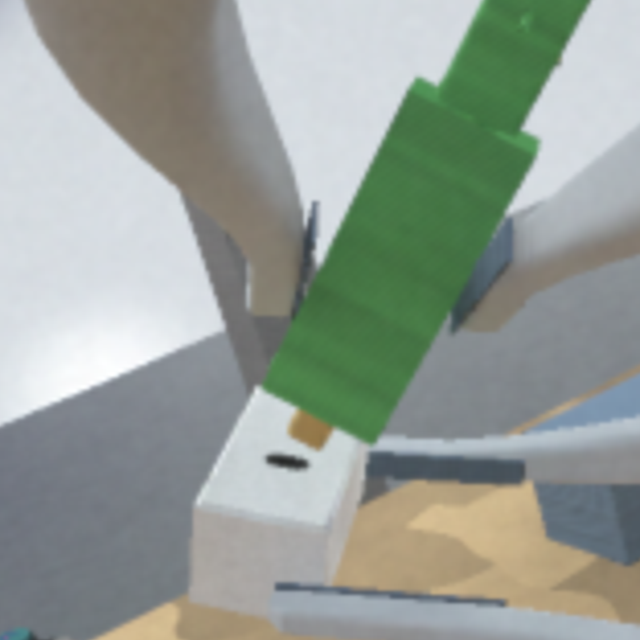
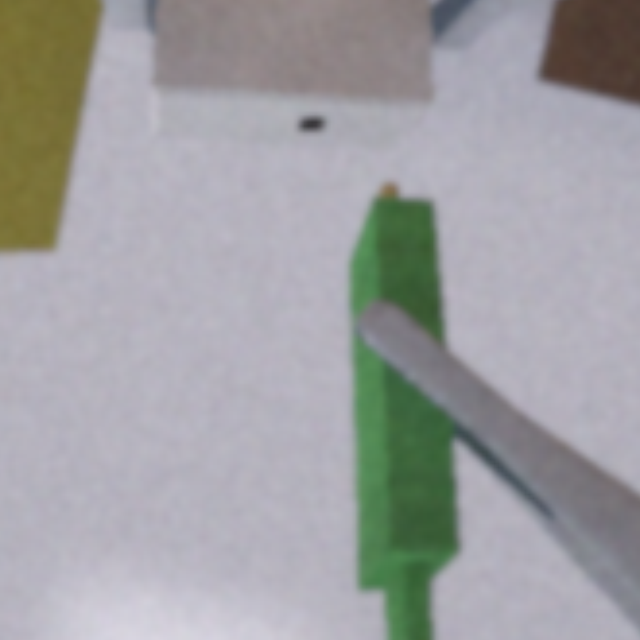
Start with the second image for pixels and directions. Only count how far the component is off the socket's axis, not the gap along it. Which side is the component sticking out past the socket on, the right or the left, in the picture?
right
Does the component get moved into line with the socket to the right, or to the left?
left
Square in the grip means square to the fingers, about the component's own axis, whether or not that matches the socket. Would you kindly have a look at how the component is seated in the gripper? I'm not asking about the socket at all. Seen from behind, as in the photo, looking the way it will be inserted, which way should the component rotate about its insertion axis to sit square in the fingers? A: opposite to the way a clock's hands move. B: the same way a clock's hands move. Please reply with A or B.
A
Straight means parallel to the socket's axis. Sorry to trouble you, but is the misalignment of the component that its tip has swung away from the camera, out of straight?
Yes
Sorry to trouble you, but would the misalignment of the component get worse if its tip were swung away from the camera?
Yes
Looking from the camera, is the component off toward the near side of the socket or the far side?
Near side
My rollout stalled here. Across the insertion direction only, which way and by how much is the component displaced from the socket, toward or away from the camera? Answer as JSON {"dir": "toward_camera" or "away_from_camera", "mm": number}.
{"dir": "toward_camera", "mm": 2}
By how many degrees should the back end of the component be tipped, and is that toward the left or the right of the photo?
2°, toward the left.
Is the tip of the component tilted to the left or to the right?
The tip is tilted to the left.
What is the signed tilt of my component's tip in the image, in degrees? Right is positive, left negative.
-2°
